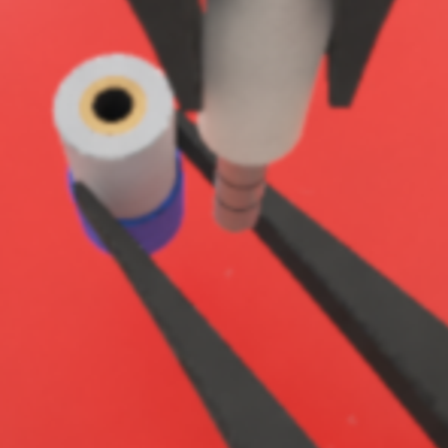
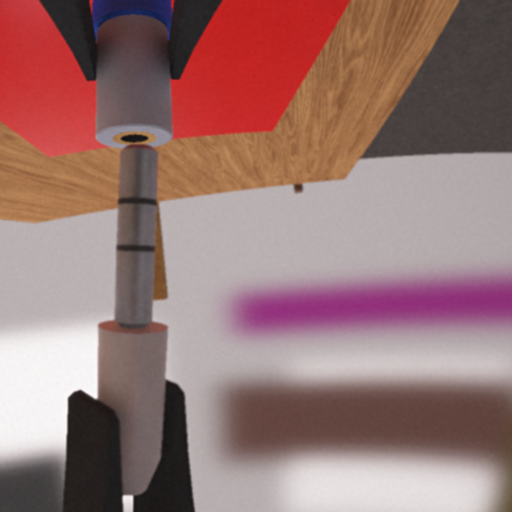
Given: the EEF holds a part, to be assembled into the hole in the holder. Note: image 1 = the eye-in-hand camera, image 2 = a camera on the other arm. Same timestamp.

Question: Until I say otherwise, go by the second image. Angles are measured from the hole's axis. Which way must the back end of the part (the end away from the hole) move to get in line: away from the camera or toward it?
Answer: Toward it
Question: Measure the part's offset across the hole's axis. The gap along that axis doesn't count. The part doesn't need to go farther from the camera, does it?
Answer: Yes, it does.
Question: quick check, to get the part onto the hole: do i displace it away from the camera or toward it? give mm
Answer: away from the camera, 29.2 mm
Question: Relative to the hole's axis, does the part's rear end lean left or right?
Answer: left
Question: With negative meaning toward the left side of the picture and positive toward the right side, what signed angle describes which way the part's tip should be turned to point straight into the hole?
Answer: -3.1°
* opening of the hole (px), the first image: (113, 105)
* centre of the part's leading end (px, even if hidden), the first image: (234, 214)
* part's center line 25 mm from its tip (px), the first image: (247, 138)
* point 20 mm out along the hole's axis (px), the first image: (102, 48)
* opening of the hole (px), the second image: (134, 138)
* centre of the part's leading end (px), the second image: (139, 147)
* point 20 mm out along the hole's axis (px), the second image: (135, 218)
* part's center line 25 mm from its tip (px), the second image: (134, 296)
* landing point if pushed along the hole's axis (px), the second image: (138, 87)
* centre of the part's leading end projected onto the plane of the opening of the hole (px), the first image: (231, 237)
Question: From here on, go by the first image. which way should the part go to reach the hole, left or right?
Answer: left
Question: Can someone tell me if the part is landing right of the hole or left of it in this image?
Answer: It's landing right of it.
